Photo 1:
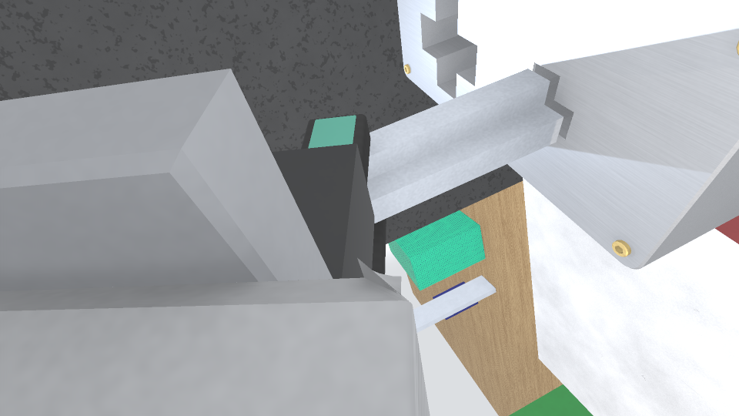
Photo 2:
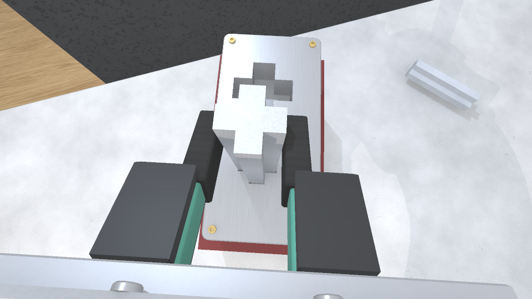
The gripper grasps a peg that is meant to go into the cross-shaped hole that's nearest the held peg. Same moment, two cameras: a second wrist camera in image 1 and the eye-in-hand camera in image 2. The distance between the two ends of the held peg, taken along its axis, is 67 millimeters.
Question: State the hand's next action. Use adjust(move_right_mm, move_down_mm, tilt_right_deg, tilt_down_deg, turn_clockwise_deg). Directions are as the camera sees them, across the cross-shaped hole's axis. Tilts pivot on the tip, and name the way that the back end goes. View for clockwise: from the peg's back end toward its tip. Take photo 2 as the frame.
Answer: adjust(0.1, 0.0, 0, 0, 0)

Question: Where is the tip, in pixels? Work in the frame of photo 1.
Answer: (531, 110)

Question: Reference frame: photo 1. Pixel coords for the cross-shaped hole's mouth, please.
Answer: (538, 107)

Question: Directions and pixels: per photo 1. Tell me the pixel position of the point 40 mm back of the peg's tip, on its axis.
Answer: (394, 168)

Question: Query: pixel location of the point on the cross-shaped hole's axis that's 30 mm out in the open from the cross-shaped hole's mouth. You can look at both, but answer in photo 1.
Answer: (438, 150)

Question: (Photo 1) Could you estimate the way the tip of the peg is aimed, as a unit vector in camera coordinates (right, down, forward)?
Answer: [0.91, -0.40, 0.15]

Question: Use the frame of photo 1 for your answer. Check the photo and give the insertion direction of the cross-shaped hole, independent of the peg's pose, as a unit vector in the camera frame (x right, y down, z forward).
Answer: [0.90, -0.40, 0.15]

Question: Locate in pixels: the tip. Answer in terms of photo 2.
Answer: (257, 163)

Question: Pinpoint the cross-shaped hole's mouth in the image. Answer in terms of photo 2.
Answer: (257, 164)

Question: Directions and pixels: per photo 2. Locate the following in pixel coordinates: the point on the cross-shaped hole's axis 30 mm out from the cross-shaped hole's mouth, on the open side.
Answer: (255, 151)

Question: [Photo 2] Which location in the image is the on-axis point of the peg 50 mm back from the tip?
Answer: (253, 136)

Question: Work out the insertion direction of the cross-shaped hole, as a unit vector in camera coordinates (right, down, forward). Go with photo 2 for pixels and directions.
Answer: [0.00, 0.24, 0.97]

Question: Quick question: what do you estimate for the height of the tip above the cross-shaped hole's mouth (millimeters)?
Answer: 2.2 mm

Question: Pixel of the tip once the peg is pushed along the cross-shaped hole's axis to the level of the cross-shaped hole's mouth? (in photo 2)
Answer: (257, 164)

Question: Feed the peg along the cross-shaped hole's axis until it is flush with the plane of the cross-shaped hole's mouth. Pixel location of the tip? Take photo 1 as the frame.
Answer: (538, 107)
